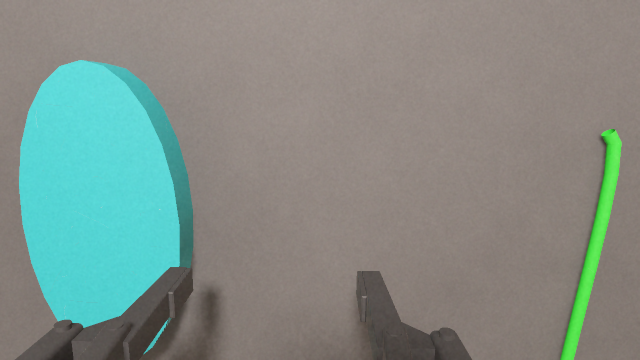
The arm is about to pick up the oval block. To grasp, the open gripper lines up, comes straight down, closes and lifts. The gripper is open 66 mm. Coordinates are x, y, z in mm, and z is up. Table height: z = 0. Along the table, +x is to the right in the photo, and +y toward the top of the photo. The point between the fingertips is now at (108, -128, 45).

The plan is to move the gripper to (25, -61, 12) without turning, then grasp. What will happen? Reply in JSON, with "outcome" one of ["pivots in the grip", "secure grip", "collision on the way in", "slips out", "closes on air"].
{"outcome": "secure grip"}

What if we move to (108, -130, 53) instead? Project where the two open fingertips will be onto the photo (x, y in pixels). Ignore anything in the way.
(186, 292) and (357, 295)
